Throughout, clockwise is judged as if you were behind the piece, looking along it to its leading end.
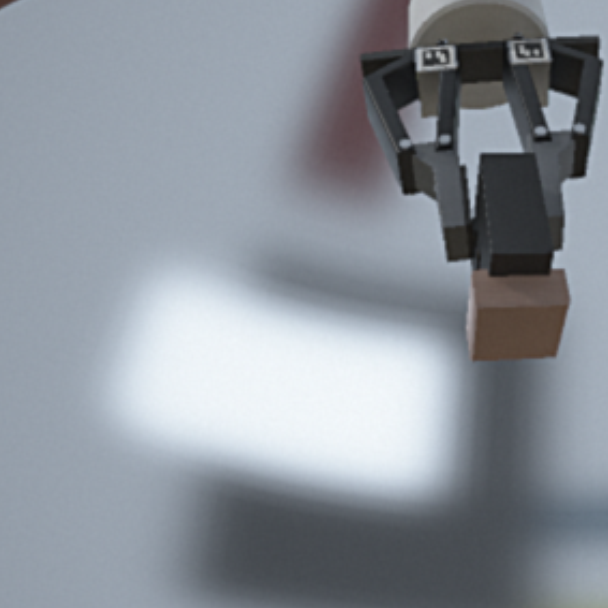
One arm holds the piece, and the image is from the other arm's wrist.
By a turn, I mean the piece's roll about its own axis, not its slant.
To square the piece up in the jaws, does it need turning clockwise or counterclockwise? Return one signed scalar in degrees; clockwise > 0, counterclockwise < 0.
6.8
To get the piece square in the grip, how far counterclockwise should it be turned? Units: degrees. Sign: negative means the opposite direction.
-6.8
